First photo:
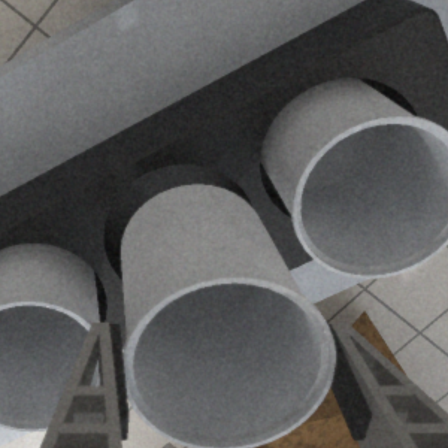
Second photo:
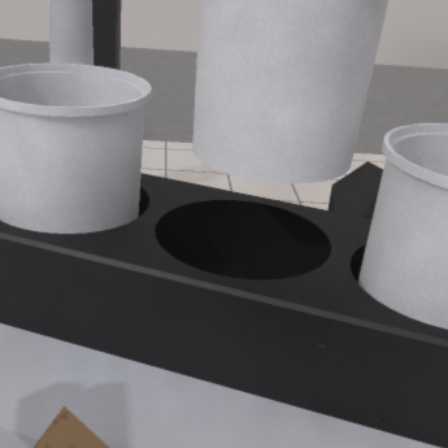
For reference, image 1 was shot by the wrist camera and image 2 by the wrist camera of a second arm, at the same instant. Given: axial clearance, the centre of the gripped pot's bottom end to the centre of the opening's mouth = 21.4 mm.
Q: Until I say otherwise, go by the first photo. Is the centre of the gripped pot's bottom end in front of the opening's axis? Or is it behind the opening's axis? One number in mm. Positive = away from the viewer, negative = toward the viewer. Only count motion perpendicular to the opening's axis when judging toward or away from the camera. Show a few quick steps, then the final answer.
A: The first photo: leading end at (193, 250), opening at (180, 235)
The second photo: leading end at (271, 154), opening at (242, 235)
Let g be the gap along the axis, d the offset away from the first photo's camera, and s the offset to the right in the first photo
s ≈ 2.3 mm
In the first photo it looks 5.0 mm out along the axis: 0.48 g + 0.88 d - 0.01 s = 5.0
In the second photo it looks 21.3 mm out along the axis: 0.9 g - 0.4 d - 0.17 s = 21.3
Solving: g = 21.4 mm, d = -6.0 mm
Answer: -6.0
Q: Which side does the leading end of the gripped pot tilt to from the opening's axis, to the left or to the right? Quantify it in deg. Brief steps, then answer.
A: Leading end at (193, 250)
50 mm back along its center line: (225, 360)
If it were straight, that would be at (228, 360)
The difference has a component of 3.3 px to the left
At about 4.63 px/mm, that's 3.3 / 4.63 = 0.7 mm
Its rear end leans asin(0.7 / 50) = 1° that way, so its leading end points to the right
Answer: Right, 1 degree
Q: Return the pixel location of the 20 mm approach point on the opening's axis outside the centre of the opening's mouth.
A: (189, 268)
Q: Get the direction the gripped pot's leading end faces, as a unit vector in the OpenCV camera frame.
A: [0.02, -0.41, 0.91]
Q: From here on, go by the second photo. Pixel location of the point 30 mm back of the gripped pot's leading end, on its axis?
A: (288, 28)
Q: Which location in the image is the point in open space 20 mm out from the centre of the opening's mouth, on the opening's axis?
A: (252, 163)
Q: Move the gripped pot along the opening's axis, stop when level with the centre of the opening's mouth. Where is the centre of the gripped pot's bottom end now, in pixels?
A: (259, 230)
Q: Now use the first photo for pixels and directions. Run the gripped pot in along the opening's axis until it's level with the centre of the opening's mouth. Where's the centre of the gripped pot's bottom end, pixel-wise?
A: (182, 217)
